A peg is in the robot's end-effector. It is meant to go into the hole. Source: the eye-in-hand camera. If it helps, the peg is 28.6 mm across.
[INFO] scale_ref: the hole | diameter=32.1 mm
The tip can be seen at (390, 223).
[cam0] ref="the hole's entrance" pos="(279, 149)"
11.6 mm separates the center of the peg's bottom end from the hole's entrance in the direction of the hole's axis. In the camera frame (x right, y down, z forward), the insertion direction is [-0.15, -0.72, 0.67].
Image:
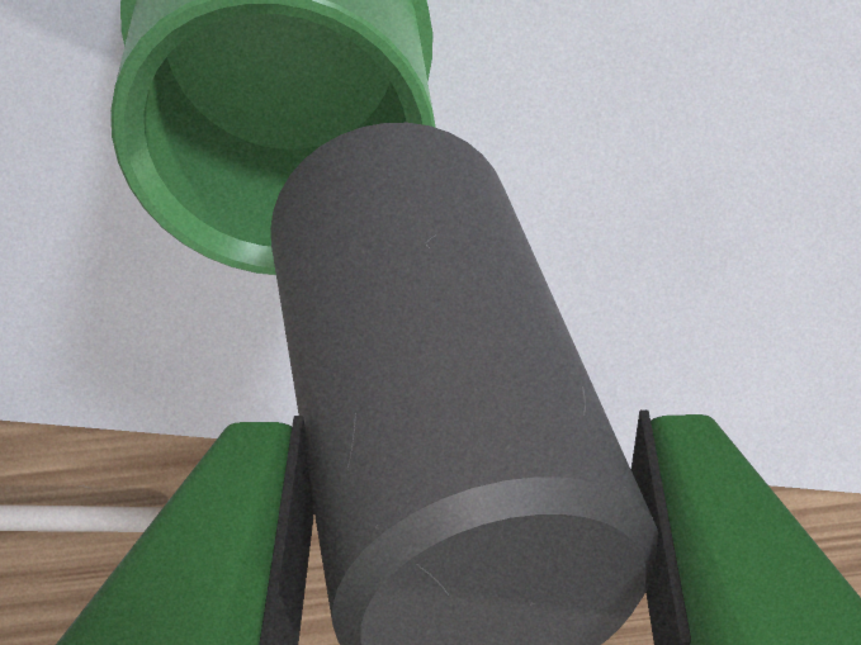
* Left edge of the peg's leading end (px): (286, 230)
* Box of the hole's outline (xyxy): [142, 21, 409, 255]
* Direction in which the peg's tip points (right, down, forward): [-0.26, -0.71, 0.66]
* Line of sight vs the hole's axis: 30 degrees
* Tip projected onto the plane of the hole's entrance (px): (384, 172)

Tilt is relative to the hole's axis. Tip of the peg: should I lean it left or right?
Right.

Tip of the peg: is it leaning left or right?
Left.

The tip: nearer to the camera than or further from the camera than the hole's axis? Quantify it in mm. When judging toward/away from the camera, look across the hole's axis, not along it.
Further, 3 mm
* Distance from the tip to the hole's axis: 13 mm
